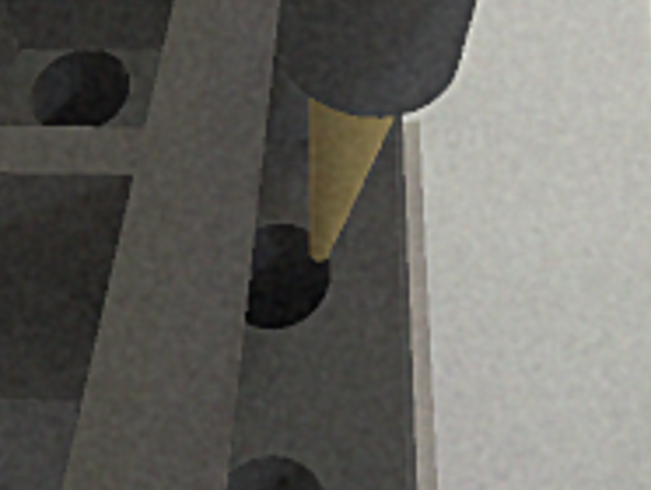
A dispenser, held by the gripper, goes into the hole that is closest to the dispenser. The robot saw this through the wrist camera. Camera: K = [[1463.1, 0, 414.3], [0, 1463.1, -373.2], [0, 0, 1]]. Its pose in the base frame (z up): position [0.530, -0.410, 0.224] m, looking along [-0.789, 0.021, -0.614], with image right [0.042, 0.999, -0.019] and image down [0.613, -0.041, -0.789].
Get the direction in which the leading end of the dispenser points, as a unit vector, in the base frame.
[0.07, -0.19, -0.98]
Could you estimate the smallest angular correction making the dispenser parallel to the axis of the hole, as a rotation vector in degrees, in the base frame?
[11, 4, 0]
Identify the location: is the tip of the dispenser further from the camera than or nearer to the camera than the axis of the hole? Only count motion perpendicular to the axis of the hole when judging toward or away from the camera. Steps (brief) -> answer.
Leading end at [319, 251], hole at [275, 274]
Gap along the axis ≈ 0.4 mm
Pushed straight in, it lands at [319, 253]
Its miss has a component of 13.0 px further from the camera
Scale that way ≈ 8.64 px/mm
Offset = 13.0 / 8.64 = 1.5 mm
Answer: further
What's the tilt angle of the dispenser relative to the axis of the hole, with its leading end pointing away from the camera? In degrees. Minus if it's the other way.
-2
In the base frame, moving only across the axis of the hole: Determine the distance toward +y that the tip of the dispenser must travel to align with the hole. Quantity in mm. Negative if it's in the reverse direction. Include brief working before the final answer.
Move to the right ≈ -5.0 mm, along [-0.14, 0.99, 0.00]
Move further from the camera ≈ -1.5 mm, along [-0.99, -0.14, 0.00]
y: -5.0 × 0.99 + -1.5 × -0.14 = -4.7 mm
Answer: -4.7
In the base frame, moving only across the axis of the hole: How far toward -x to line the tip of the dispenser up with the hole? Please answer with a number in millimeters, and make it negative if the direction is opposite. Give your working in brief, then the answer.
Move to the right ≈ -5.0 mm, along [-0.14, 0.99, 0.00]
Move further from the camera ≈ -1.5 mm, along [-0.99, -0.14, 0.00]
x: -5.0 × -0.14 + -1.5 × -0.99 = 2.2 mm
Answer: -2.2
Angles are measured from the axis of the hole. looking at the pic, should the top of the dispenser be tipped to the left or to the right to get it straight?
left
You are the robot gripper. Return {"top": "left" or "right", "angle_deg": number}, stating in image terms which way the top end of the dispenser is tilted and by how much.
{"top": "right", "angle_deg": 11}
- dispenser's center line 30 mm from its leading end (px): [359, 72]
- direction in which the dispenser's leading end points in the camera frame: [-0.17, 0.82, 0.54]
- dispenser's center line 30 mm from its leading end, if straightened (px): [301, 89]
